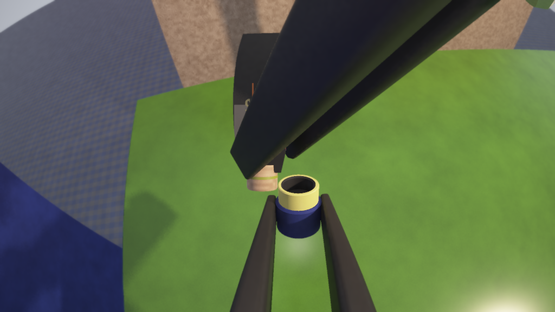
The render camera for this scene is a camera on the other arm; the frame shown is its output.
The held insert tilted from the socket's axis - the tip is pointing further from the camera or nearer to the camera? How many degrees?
20 degrees nearer

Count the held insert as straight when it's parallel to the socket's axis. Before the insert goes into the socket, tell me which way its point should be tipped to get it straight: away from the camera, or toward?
Away

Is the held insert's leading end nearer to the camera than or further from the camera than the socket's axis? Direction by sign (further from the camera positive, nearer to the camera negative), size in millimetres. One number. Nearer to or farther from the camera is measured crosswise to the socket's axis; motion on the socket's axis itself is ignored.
-10.6

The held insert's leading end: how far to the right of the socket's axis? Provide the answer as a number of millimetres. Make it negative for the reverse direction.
-15.6
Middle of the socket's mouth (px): (298, 184)
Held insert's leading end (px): (262, 188)
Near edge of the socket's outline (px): (299, 192)
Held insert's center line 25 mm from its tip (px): (262, 127)
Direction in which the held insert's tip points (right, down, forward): [0.00, 1.00, 0.08]
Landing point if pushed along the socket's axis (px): (263, 198)
